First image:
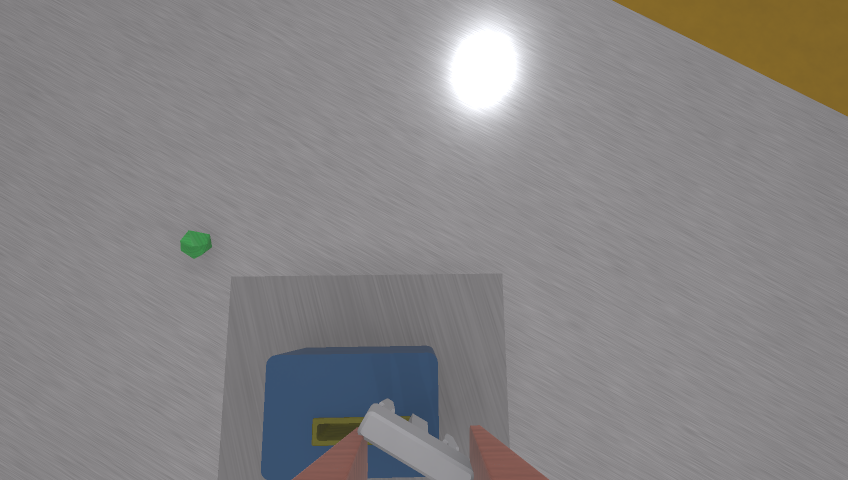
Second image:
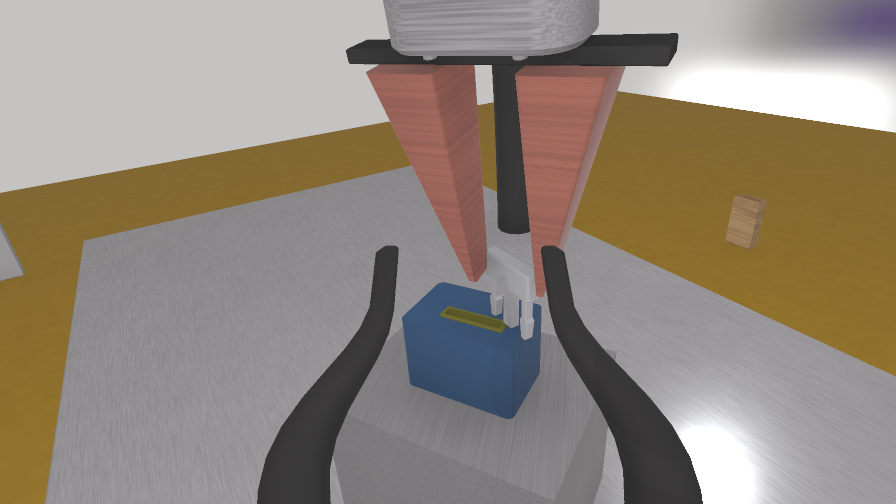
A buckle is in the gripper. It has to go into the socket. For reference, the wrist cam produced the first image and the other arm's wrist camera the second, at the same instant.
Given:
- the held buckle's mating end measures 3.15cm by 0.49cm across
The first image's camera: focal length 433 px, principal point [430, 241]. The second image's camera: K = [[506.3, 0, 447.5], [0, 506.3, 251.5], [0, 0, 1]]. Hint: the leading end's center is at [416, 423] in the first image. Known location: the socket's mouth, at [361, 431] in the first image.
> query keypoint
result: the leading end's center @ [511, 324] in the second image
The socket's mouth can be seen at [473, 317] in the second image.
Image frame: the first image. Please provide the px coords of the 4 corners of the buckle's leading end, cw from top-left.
[386, 397], [453, 437], [447, 449], [380, 409]
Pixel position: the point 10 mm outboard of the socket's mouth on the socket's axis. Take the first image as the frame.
[357, 438]
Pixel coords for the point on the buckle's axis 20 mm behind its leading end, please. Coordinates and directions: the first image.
[416, 438]
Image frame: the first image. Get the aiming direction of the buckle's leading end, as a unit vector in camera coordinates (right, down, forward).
[-0.02, 0.18, 0.98]
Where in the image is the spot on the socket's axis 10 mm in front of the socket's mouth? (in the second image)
[472, 301]
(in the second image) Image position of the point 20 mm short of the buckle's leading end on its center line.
[511, 290]
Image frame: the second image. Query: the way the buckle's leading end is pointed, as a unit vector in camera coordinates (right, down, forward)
[0.06, 0.89, 0.45]
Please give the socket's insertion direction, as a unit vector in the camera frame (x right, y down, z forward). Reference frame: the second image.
[0.06, 0.89, 0.45]
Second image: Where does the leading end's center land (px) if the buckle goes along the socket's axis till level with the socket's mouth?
[511, 324]
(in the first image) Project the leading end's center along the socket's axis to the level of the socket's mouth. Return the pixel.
[416, 423]
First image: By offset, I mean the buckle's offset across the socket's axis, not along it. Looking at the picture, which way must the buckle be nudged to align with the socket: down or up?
Down
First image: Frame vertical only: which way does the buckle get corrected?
Toward the bottom
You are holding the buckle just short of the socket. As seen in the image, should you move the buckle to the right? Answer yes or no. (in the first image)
No
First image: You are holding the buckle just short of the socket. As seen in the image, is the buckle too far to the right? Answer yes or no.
Yes
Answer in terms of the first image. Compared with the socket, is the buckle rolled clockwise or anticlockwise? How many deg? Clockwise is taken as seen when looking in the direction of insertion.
30 degrees clockwise
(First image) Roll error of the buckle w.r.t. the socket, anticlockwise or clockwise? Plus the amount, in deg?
30 degrees clockwise
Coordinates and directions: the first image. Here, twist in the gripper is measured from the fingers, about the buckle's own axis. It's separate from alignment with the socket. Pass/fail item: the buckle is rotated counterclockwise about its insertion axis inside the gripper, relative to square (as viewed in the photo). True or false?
False
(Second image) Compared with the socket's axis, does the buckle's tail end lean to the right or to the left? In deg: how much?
0 degrees
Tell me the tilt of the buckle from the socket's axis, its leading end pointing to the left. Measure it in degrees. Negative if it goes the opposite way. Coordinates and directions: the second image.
0
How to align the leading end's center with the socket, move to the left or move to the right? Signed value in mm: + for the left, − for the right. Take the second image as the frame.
19.2
